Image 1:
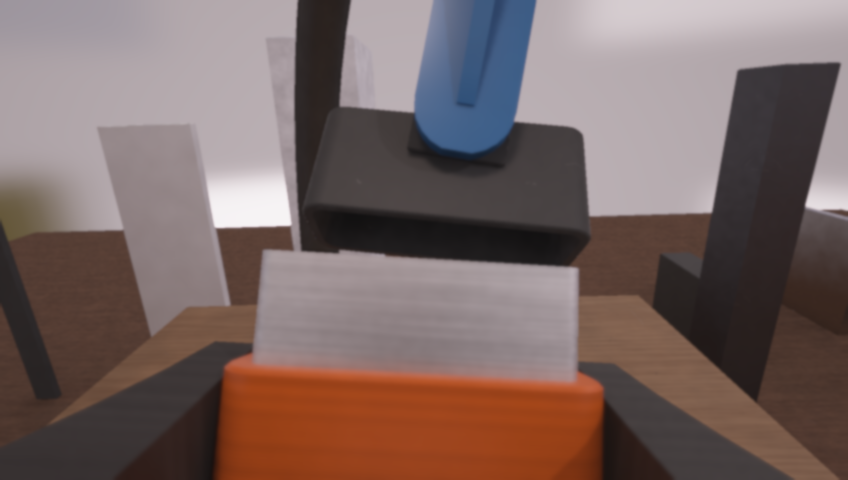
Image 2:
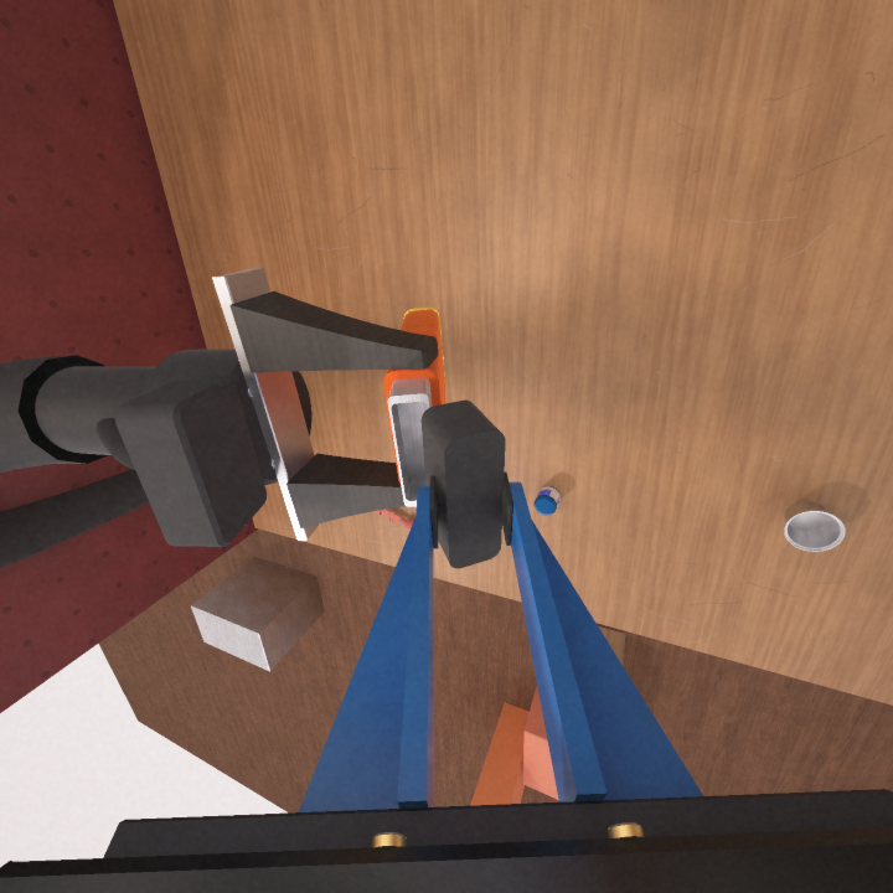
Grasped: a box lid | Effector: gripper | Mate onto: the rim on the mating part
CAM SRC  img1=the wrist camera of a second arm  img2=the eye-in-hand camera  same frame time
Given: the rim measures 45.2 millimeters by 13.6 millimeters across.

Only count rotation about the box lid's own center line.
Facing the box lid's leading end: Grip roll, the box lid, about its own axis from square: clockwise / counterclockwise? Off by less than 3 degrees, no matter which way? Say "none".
none

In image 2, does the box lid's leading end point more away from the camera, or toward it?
away
